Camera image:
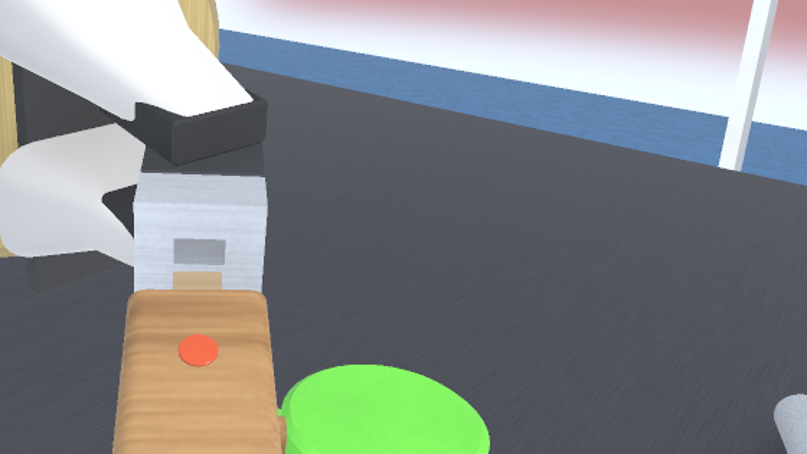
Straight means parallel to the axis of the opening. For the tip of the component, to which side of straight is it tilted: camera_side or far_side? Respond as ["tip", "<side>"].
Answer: ["tip", "camera_side"]
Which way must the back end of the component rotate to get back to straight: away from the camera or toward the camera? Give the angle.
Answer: Toward the camera, 8°
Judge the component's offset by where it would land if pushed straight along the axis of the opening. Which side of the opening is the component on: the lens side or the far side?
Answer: the far side
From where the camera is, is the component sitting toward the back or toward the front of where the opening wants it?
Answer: back
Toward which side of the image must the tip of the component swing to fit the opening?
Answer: Right
